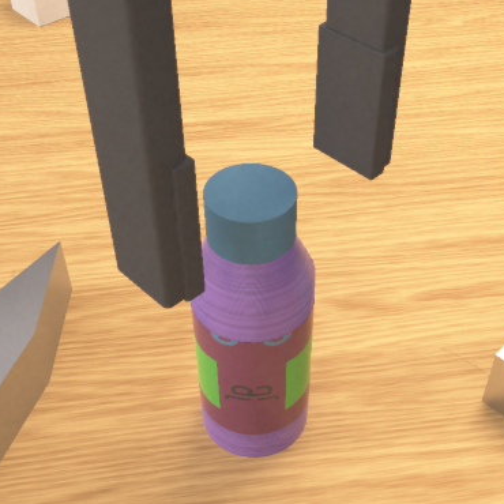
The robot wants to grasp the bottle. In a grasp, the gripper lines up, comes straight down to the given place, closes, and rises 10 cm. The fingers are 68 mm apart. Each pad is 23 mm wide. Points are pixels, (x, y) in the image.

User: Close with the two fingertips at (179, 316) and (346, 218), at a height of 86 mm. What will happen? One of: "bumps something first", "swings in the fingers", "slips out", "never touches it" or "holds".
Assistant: holds
